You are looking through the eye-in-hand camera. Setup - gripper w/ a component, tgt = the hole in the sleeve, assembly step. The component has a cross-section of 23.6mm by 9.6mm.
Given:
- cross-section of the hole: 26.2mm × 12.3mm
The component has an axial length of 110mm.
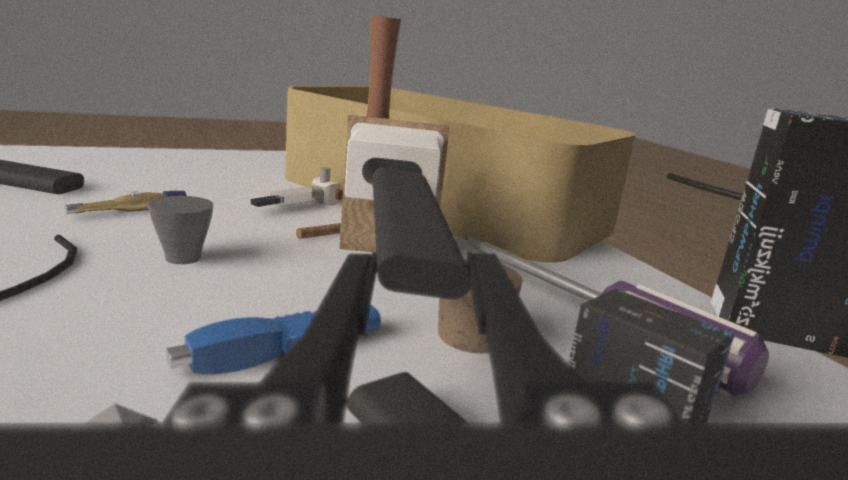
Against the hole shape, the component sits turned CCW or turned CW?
CW

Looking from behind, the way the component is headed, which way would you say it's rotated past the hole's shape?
Clockwise.

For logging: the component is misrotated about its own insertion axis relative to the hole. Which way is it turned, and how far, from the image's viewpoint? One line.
clockwise 5 degrees

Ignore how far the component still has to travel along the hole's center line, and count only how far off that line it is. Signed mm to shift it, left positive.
3.5 mm

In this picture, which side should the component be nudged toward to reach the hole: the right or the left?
It should be nudged toward the left.

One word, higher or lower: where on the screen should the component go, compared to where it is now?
higher

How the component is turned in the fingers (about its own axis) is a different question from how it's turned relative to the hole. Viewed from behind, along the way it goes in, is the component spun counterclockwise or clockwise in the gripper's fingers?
clockwise

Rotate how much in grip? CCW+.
+11°

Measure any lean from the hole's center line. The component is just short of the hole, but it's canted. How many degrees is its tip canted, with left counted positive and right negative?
+5°

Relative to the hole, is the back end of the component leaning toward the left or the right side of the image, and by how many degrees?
Toward the right side, 5 degrees

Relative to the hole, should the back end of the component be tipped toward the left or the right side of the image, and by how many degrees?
Toward the left side, 5 degrees
